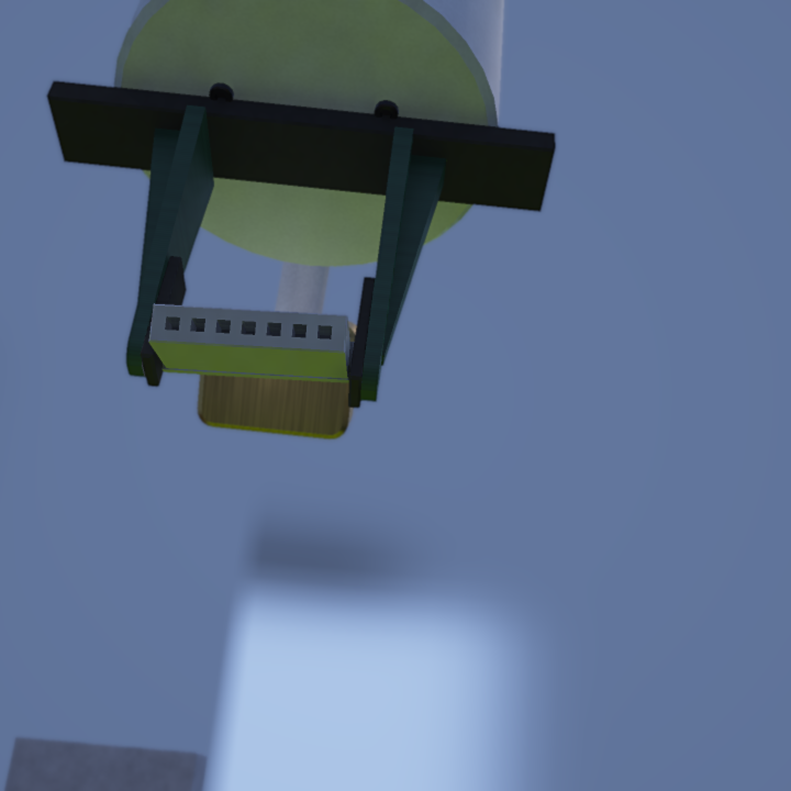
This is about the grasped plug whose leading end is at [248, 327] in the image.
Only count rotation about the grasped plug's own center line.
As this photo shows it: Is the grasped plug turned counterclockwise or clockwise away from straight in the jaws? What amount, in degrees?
counterclockwise, 3 degrees

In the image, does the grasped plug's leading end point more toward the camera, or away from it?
toward

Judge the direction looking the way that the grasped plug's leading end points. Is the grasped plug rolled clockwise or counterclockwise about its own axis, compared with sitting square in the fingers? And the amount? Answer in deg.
clockwise, 3 degrees

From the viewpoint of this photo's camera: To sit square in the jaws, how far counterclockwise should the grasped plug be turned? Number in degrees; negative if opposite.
-3
